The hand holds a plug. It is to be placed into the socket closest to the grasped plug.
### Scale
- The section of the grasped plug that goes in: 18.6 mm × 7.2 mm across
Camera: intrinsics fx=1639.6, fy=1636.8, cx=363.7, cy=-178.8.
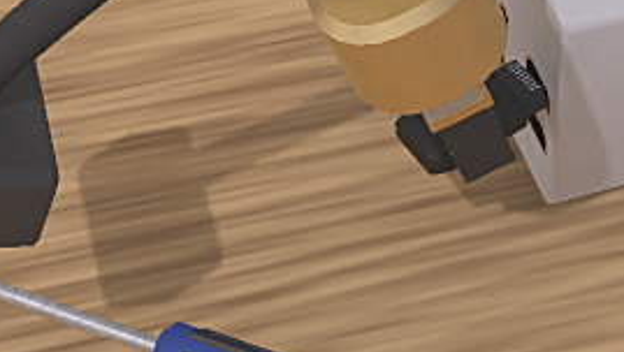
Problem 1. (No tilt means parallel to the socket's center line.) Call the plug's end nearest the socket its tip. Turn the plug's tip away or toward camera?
toward
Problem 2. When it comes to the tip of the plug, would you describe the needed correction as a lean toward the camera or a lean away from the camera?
Toward
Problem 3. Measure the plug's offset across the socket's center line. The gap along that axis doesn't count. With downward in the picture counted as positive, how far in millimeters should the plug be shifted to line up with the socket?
+1.3 mm
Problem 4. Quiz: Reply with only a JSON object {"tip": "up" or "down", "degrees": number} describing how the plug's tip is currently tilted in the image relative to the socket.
{"tip": "up", "degrees": 15}
